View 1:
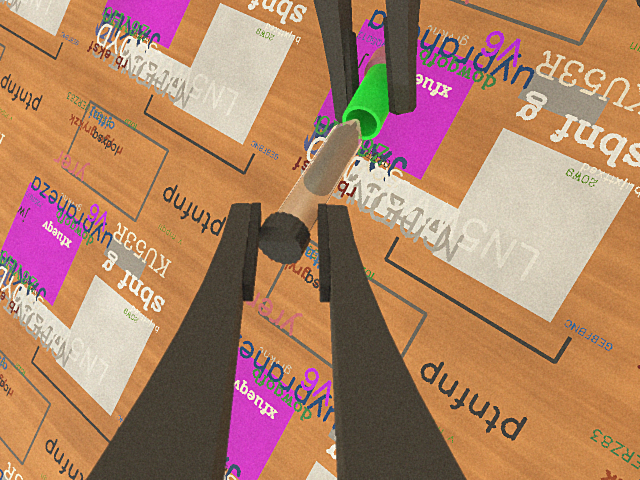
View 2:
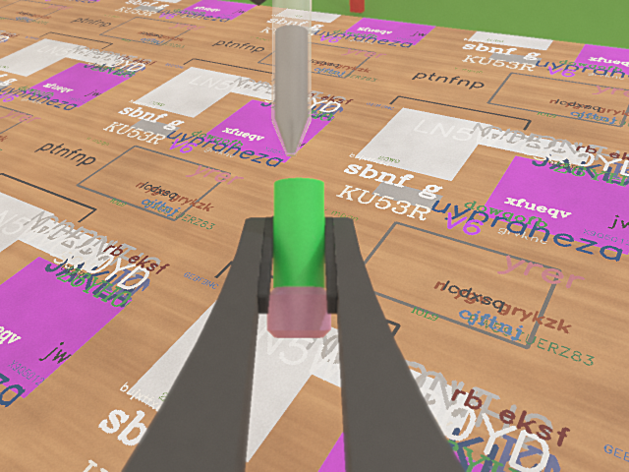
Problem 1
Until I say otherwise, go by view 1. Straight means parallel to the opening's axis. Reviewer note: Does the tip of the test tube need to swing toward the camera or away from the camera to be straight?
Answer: The tip needs to swing 2° toward the camera.
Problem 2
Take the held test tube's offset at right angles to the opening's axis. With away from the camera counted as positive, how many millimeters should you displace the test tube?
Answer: 4.3 mm
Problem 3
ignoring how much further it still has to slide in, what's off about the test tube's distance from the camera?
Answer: it's too close
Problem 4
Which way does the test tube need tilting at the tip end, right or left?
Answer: Left
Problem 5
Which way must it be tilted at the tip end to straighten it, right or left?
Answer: left
